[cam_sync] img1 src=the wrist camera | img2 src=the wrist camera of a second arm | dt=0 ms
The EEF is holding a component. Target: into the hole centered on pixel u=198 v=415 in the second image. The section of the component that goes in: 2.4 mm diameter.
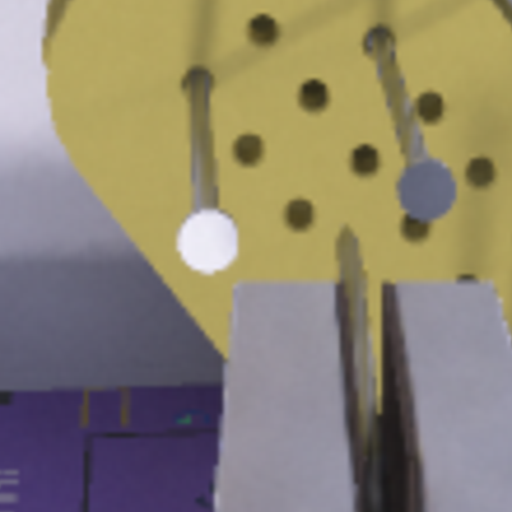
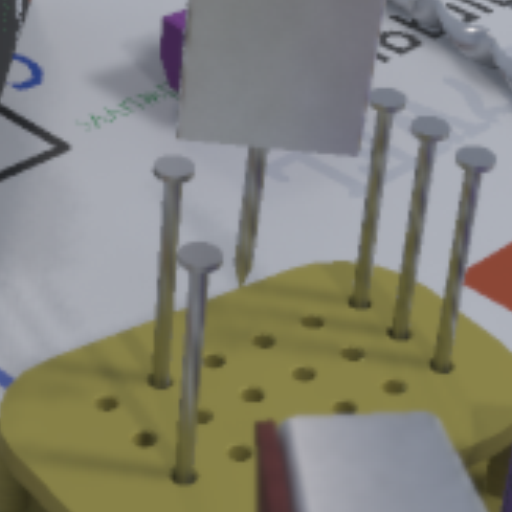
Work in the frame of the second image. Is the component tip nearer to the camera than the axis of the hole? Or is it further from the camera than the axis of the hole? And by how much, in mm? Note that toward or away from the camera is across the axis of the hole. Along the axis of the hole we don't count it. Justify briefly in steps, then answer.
The second image: tip at (240, 286), hole at (198, 415)
The first image: tip at (345, 226), hole at (314, 95)
Let g be the gap along the axis, d the offset away from the second image's camera, and s the offset to the right in the second image
s ≈ 4.0 mm
In the second image it looks 16.9 mm out along the axis: 0.78 g + 0.62 d - 0.01 s = 16.9
In the first image it looks 0.3 mm across the axis (right is positive): 0.97 d - 0.24 s = 0.3
Solving: g = 20.7 mm, d = 1.3 mm
Final answer: 1.3 mm further
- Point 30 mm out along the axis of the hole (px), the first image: (343, 230)
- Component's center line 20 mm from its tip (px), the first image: (358, 344)
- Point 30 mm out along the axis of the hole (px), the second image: (213, 229)
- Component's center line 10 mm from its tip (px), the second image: (248, 224)
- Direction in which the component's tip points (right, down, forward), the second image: [-0.10, 0.78, 0.61]
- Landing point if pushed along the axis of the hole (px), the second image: (229, 412)
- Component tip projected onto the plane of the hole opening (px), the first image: (325, 133)
